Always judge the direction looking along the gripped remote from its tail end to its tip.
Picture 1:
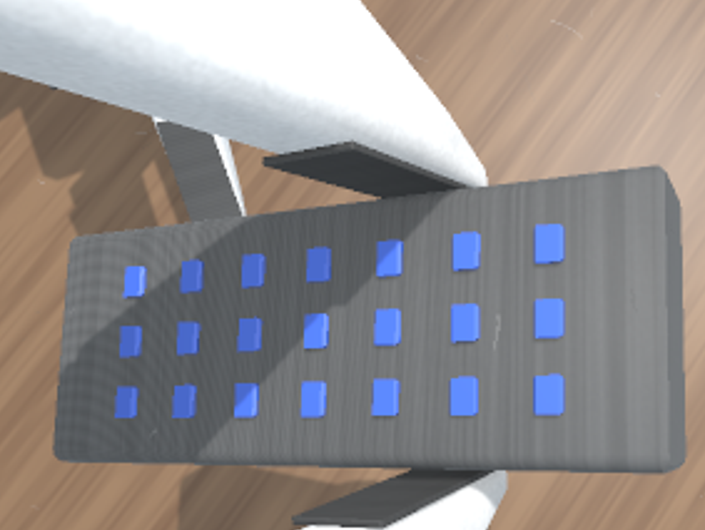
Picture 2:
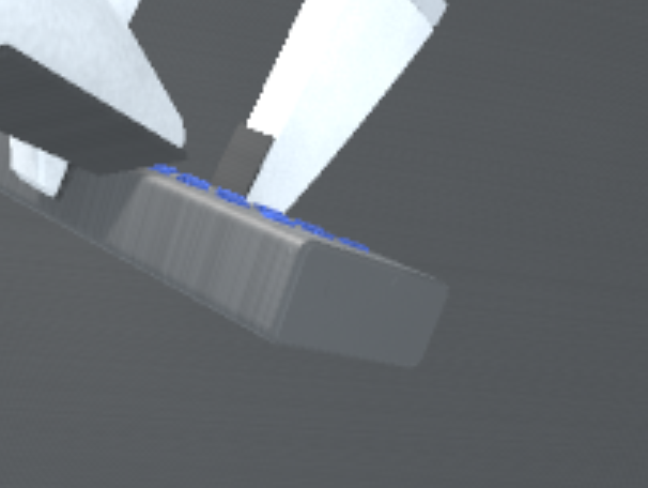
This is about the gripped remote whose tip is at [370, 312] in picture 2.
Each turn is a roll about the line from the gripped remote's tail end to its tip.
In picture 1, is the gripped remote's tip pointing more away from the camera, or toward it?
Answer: Away

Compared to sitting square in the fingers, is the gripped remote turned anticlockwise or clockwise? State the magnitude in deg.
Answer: Clockwise, 9 deg
